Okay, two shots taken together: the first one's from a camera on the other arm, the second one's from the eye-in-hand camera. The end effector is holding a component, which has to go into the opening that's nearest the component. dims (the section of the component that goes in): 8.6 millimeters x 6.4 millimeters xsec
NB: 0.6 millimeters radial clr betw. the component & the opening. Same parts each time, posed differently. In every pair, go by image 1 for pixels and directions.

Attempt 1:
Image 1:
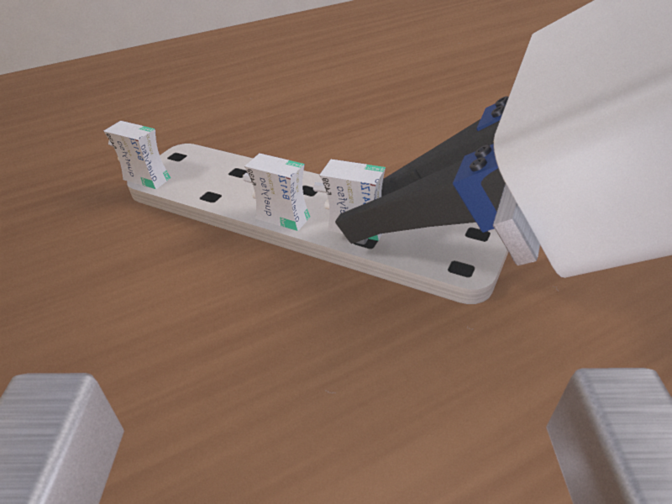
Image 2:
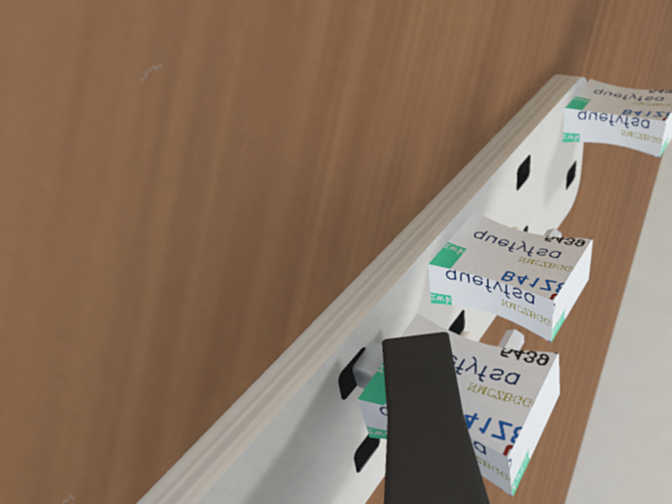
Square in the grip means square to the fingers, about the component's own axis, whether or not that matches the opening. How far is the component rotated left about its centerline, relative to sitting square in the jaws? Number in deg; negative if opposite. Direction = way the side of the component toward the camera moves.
0
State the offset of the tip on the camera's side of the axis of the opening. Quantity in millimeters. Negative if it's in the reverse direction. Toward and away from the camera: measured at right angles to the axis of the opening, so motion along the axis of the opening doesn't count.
-2
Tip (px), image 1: [358, 238]
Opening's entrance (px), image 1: [365, 241]
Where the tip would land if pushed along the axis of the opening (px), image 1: [358, 239]

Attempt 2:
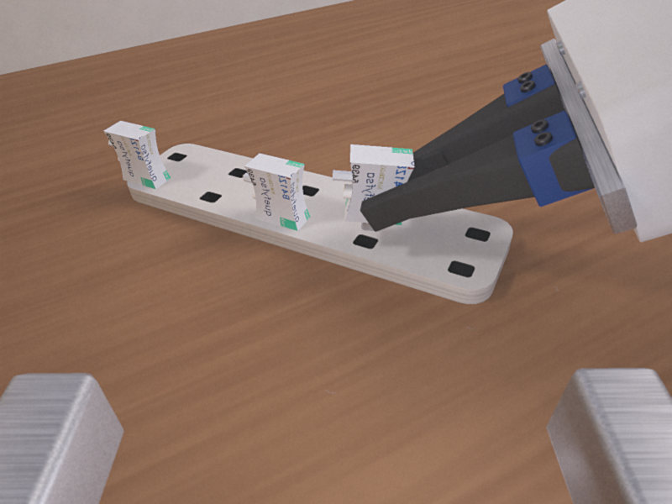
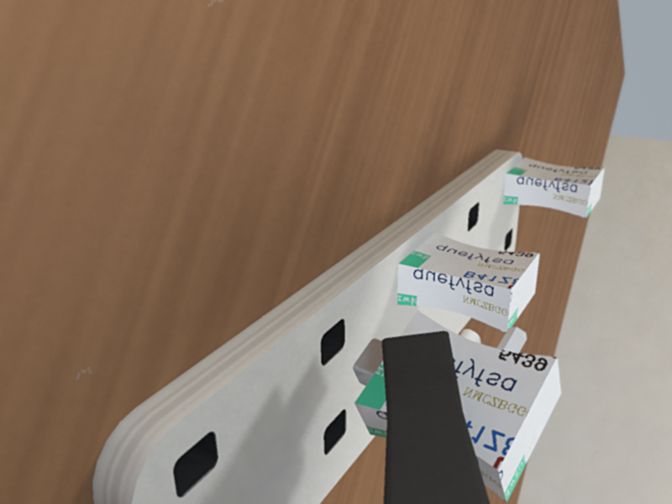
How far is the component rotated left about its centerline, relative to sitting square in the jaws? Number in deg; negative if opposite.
-7
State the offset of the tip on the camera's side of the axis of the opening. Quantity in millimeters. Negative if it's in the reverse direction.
1
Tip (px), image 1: [371, 226]
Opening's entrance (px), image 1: [365, 241]
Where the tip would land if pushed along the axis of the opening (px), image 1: [371, 243]

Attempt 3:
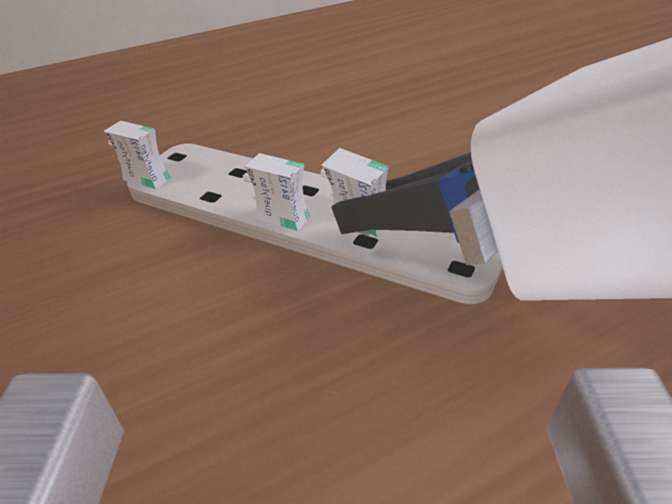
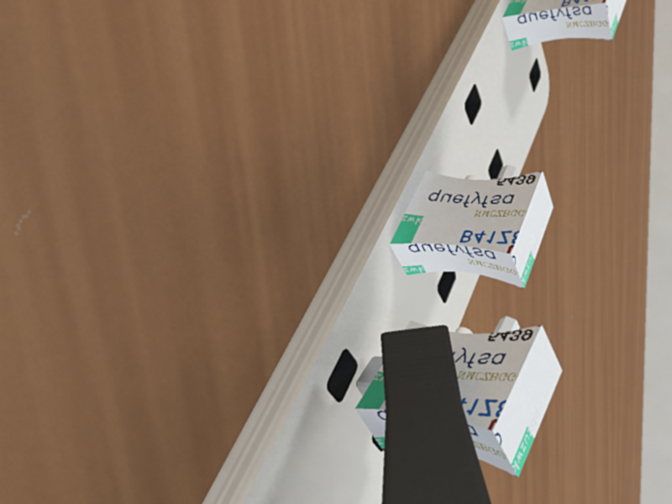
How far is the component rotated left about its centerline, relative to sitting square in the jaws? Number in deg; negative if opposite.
-1
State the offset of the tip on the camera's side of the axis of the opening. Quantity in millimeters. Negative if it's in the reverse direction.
-2
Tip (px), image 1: [364, 228]
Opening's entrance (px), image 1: [365, 241]
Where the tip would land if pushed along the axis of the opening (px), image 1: [364, 238]

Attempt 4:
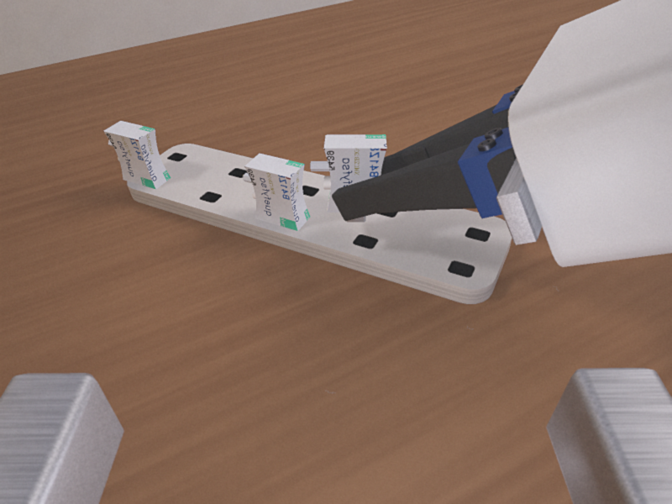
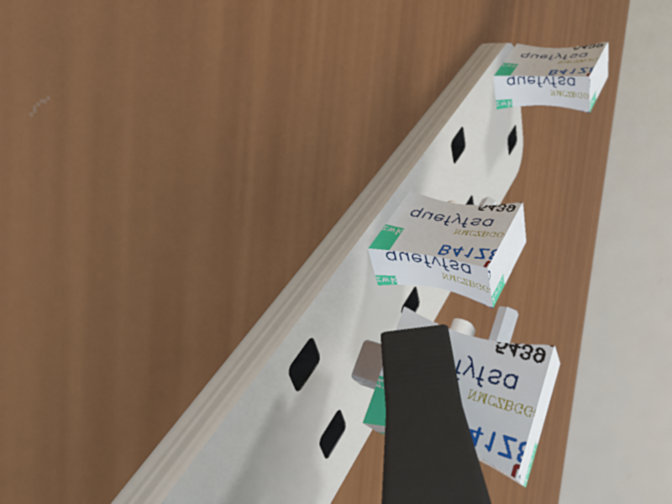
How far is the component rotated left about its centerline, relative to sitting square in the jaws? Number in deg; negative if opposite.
-25
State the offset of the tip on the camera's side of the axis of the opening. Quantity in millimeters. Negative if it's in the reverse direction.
-2
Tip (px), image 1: [355, 218]
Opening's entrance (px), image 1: [365, 241]
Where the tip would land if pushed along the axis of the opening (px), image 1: [356, 238]
